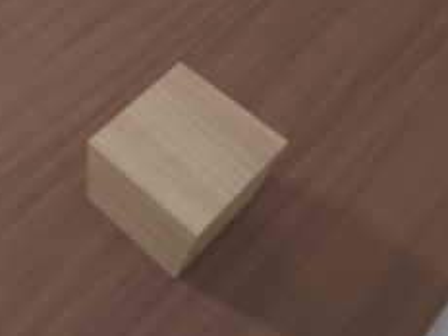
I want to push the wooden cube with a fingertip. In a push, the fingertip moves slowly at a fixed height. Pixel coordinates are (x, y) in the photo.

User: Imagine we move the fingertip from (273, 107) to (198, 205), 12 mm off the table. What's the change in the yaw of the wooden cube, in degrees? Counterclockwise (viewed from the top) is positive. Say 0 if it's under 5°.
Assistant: -27

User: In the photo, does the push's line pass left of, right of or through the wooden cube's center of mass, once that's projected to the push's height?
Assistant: Right of it

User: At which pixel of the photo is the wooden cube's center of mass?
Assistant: (177, 172)

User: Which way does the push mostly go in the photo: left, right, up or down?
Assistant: down
